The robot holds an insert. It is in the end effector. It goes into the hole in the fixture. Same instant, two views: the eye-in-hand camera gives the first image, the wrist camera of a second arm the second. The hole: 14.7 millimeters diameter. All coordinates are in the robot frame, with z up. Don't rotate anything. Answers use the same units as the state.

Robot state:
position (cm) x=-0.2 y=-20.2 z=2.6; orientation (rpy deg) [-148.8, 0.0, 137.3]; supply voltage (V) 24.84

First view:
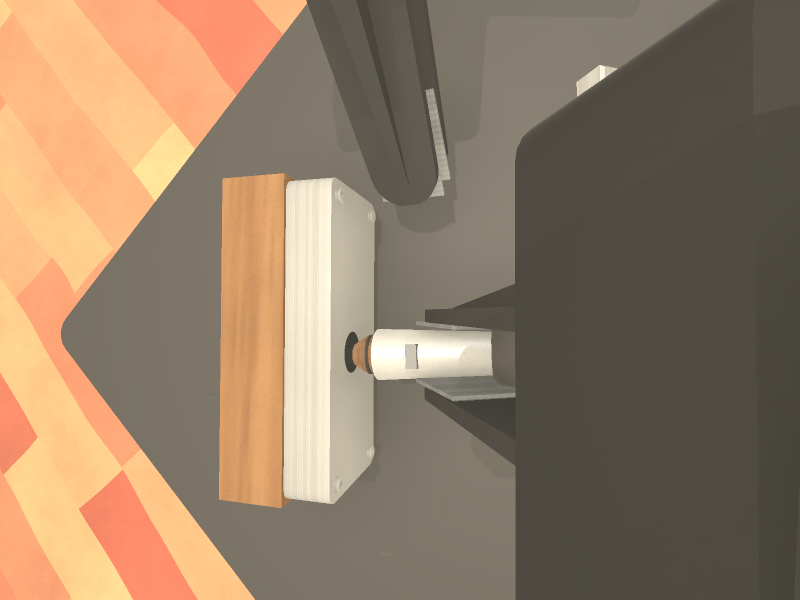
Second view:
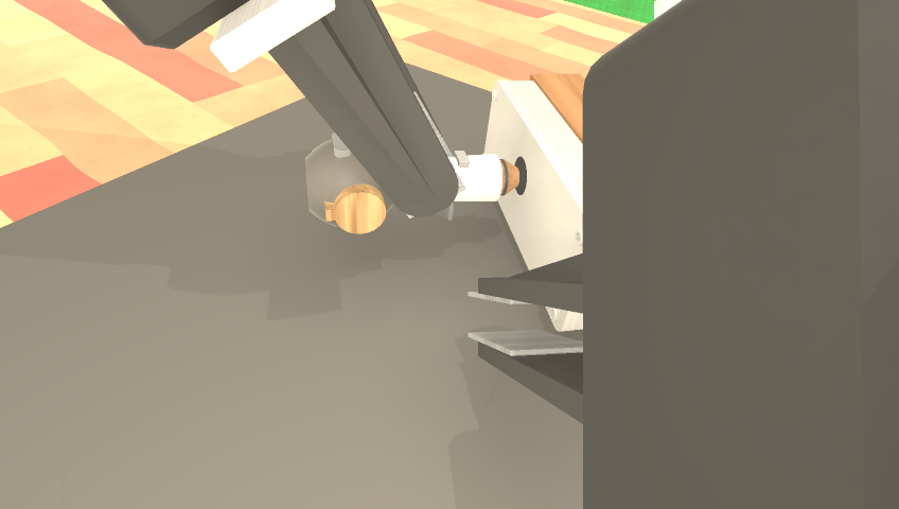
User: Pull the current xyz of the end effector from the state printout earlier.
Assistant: x=-0.2 y=-20.2 z=2.6
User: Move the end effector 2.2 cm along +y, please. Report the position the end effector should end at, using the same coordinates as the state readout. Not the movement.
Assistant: x=-0.2 y=-18.0 z=2.6
